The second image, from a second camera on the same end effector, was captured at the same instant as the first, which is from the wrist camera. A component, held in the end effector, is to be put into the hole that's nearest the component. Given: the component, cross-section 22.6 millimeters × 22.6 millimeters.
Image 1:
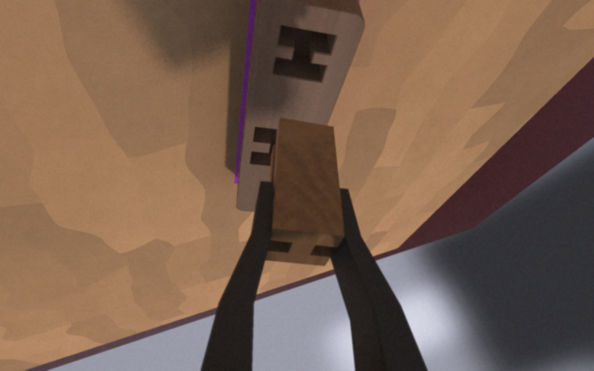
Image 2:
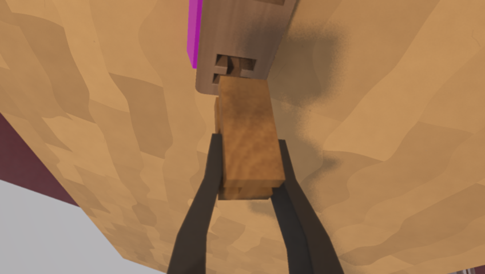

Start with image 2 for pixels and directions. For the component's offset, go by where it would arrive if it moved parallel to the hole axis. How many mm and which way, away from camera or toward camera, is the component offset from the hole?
17.7 mm toward the camera.
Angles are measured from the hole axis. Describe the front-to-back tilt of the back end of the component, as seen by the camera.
Leaning away from the camera
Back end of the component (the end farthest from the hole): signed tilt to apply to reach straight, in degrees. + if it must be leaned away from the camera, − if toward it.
-3°
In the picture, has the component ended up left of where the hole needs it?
No
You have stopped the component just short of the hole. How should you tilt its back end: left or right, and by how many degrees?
Left, 3°
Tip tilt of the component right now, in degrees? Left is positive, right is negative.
+3°
